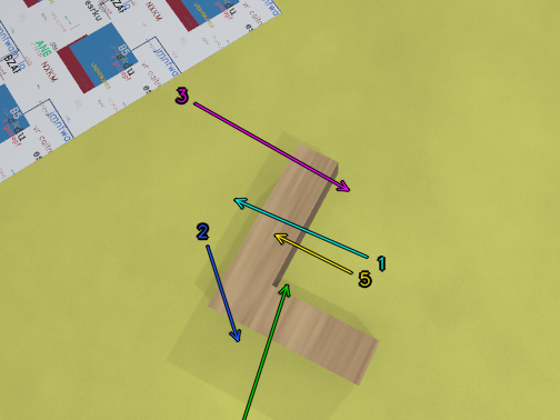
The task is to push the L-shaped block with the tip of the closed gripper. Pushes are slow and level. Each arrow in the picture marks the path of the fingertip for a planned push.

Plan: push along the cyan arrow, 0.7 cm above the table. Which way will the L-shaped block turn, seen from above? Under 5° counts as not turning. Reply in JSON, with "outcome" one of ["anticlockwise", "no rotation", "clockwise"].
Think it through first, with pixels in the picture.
The push goes from (367, 257) to (235, 200).
In the picture, it goes mostly left.
The center of mass is at (291, 272).
The push's line passes above the center of mass.
Pushing left, above the center of mass, turns it counterclockwise.
Answer: {"outcome": "anticlockwise"}
